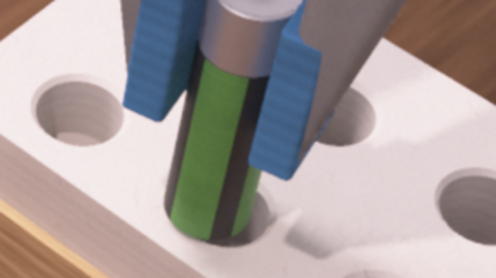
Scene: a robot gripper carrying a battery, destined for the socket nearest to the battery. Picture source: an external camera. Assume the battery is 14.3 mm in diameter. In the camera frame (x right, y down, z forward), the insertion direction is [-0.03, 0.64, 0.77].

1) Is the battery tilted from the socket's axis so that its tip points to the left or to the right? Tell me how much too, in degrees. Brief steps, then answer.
Tip at (206, 207)
30 mm back along its center line: (237, 80)
If it were straight, that would be at (237, 80)
The difference has a component of 0.0 px to the right
At about 6.7 px/mm, that's 0.0 / 6.7 = 0.0 mm
Its tail end leans asin(0.0 / 30) = 0° that way
Answer: 0 deg
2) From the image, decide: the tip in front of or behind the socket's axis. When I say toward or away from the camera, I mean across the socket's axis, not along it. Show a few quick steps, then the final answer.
Tip at (206, 207), socket at (224, 207)
Gap along the axis ≈ 1.0 mm
Pushed straight in, it lands at (205, 211)
Its miss has a component of 8.9 px toward the viewer
Scale that way ≈ 4.59 px/mm
Offset = 8.9 / 4.59 = 1.9 mm
Answer: in front
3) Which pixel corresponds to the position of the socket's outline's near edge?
(216, 241)
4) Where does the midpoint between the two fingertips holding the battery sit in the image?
(227, 109)
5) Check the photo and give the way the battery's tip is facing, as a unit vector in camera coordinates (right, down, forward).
[-0.03, 0.64, 0.77]
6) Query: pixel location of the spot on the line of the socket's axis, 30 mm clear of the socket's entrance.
(256, 80)
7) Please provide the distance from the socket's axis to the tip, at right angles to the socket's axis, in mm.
3.4
